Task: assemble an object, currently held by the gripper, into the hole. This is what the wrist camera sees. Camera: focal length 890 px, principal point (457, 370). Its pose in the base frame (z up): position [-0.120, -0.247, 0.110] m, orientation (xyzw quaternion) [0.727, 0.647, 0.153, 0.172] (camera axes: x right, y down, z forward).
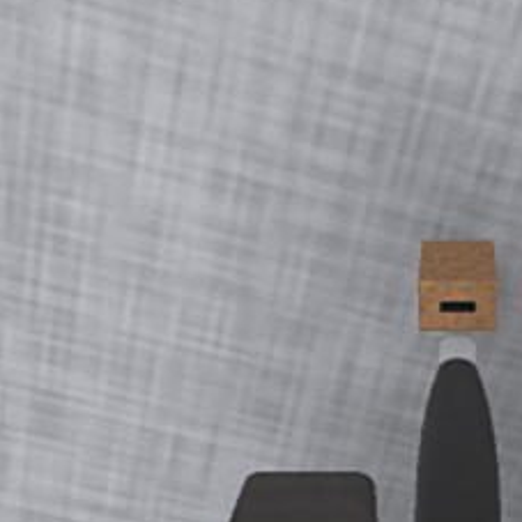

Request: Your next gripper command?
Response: It's lined up and straight, so slide it straight in.

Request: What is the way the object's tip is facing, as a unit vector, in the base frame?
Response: [0.00, 0.00, -1.00]

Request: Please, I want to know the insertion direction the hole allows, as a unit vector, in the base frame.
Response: [0.00, 0.00, -1.00]

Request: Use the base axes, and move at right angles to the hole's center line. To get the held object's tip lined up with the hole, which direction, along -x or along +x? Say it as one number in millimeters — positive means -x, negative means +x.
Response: 0.0

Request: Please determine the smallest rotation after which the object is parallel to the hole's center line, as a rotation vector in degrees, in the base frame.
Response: [0, 0, 0]

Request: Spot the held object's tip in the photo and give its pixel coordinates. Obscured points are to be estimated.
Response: (457, 338)

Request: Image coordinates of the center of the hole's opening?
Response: (457, 307)

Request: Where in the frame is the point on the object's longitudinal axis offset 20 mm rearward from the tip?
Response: (457, 434)

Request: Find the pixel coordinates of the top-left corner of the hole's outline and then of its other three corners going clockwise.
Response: (440, 302), (475, 302), (475, 311), (440, 311)

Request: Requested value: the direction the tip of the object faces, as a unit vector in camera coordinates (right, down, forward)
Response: [0.00, -0.45, 0.89]

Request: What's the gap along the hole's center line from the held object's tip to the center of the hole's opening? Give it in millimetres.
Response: 8.7 mm

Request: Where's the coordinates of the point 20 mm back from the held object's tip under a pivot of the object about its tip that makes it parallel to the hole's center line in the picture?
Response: (457, 434)

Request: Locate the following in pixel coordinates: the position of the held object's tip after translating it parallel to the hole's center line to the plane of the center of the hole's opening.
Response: (457, 307)
